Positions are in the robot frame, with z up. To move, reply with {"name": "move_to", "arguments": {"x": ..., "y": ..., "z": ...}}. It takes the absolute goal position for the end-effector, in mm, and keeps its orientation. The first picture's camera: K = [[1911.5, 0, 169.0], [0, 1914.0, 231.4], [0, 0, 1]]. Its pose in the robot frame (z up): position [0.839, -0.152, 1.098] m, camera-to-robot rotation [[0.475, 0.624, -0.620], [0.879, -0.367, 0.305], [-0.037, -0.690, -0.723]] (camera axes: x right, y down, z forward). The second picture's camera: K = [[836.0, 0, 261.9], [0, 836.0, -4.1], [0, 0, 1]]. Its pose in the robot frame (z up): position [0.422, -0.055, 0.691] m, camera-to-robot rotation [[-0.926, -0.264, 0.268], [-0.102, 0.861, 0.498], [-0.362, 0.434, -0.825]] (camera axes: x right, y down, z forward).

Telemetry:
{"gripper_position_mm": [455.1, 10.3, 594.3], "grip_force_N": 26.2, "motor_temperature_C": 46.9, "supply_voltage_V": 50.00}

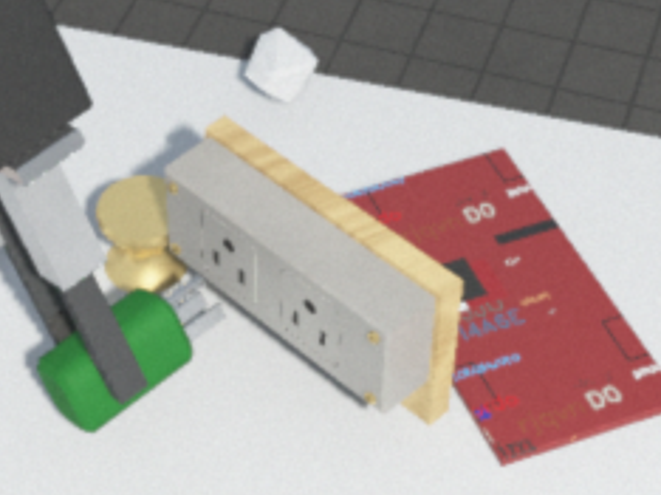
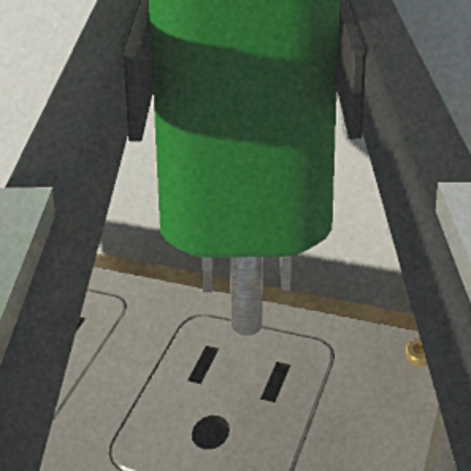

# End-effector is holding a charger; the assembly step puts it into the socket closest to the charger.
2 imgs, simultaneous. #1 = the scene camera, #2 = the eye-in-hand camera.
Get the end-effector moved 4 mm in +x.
{"name": "move_to", "arguments": {"x": 459.1, "y": 10.3, "z": 594.3}}
